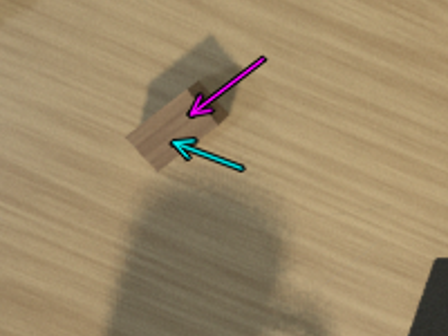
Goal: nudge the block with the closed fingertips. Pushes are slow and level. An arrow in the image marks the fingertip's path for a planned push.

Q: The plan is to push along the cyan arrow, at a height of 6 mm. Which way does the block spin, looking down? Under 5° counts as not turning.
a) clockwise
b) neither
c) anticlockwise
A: a
